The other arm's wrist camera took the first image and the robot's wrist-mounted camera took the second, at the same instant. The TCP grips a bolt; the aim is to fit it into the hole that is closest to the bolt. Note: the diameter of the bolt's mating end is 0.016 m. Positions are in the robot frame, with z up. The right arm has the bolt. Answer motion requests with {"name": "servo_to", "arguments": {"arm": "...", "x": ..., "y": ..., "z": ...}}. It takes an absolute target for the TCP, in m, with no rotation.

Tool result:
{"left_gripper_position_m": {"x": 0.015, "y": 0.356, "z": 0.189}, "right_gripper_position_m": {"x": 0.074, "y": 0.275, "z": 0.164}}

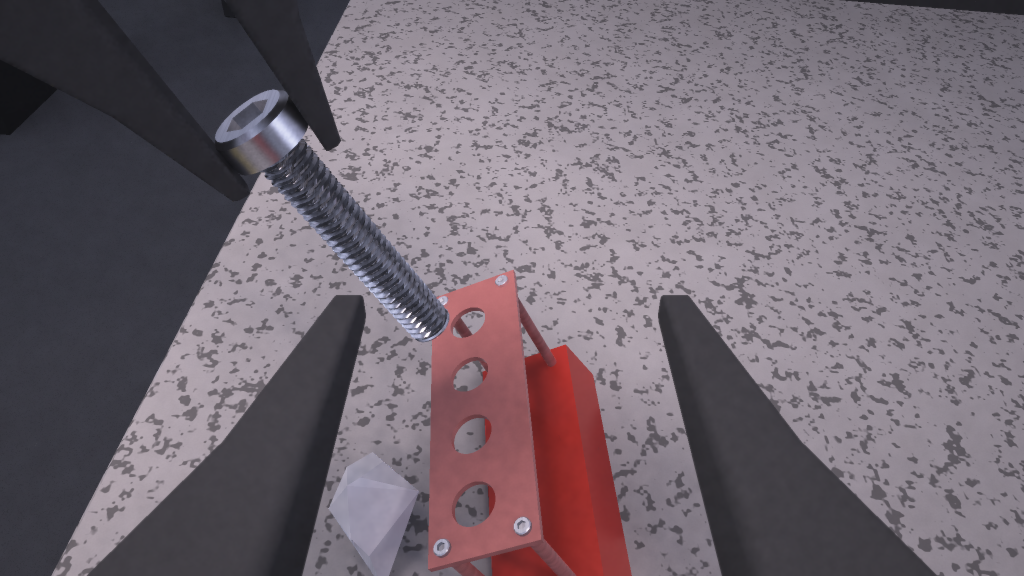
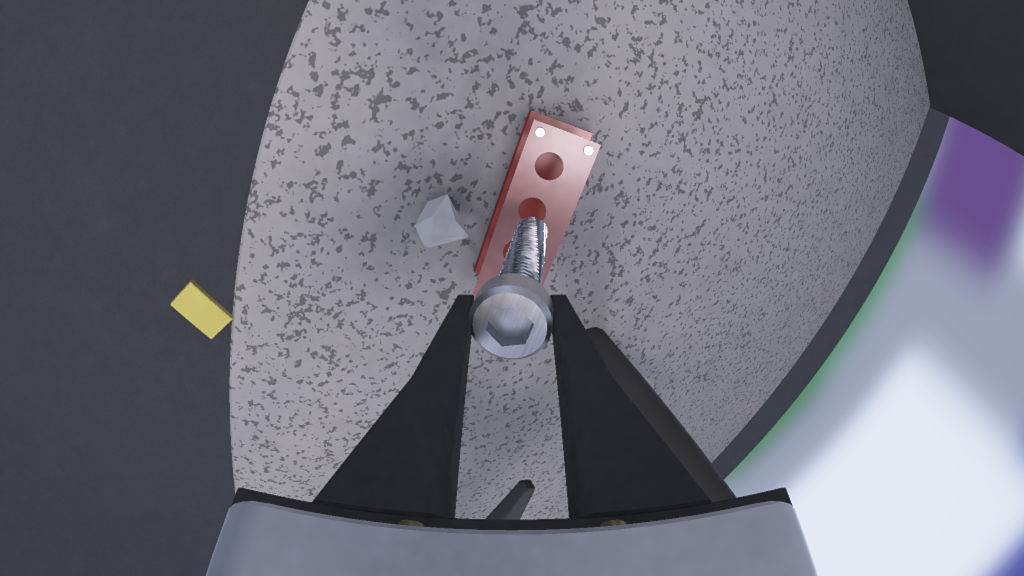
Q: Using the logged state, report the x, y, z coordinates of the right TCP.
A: {"x": 0.074, "y": 0.275, "z": 0.164}
